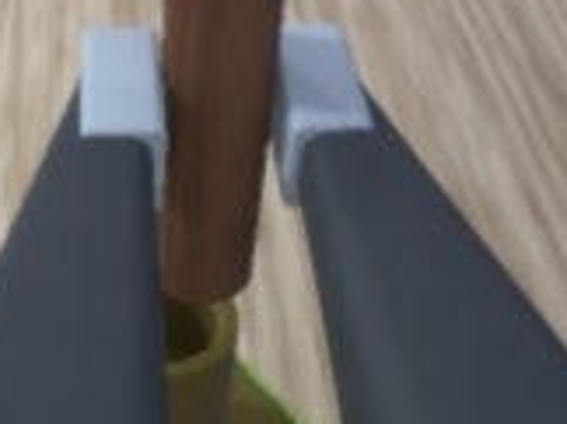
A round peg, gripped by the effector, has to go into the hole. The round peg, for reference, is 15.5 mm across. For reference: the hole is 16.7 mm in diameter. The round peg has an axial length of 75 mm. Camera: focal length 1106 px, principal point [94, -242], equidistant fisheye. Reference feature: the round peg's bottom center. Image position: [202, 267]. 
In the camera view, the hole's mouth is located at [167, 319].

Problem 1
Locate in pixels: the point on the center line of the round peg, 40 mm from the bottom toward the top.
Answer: [219, 68]
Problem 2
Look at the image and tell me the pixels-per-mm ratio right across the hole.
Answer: 6.1
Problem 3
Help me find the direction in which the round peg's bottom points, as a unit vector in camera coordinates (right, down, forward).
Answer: [0.00, 0.93, 0.38]
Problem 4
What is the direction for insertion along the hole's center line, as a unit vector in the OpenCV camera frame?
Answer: [0.00, 0.93, 0.38]
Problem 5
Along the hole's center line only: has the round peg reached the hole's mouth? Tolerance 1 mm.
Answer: No
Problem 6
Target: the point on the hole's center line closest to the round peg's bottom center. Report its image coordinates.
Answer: [171, 259]
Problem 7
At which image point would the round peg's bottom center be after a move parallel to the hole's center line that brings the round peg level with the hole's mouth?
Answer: [196, 327]
